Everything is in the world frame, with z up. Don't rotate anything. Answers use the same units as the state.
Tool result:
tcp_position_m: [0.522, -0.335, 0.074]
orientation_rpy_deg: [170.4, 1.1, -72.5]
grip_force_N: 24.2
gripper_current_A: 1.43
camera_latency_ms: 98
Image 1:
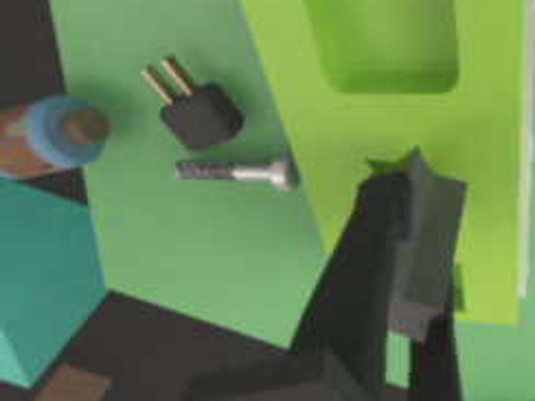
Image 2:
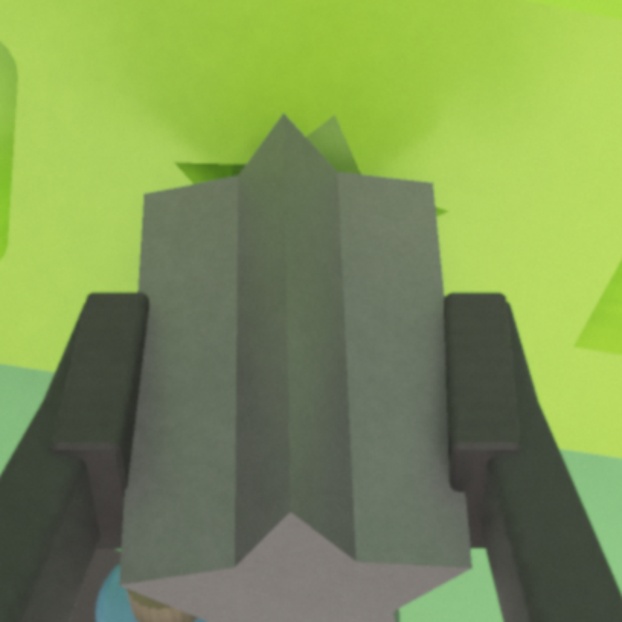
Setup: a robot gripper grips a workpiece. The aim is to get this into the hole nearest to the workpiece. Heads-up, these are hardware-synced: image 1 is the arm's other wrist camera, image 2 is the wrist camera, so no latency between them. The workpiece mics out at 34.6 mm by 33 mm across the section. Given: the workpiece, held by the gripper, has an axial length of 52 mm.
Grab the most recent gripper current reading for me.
1.43 A

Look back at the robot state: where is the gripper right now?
[0.522, -0.335, 0.074]
